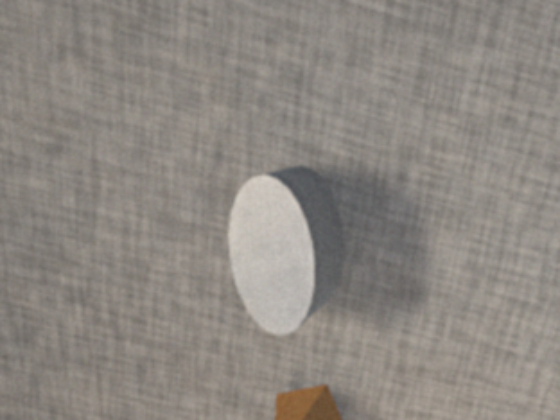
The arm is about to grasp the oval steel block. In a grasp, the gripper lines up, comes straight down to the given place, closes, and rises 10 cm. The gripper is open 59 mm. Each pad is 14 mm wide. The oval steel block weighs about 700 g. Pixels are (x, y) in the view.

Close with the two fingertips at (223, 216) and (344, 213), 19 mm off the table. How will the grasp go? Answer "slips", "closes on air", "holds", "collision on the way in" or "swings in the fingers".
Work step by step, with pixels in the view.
Way in: clear.
The fingers overlap it by 19 mm from their tips.
Width at the pads: 37 mm
Once gripped, the pads press on it about 10° from head-on.
Weight: about 700 g
Center of mass: (290, 249), 17 mm horizontally from the middle of where it's gripped
The pads can hold that.
Answer: holds
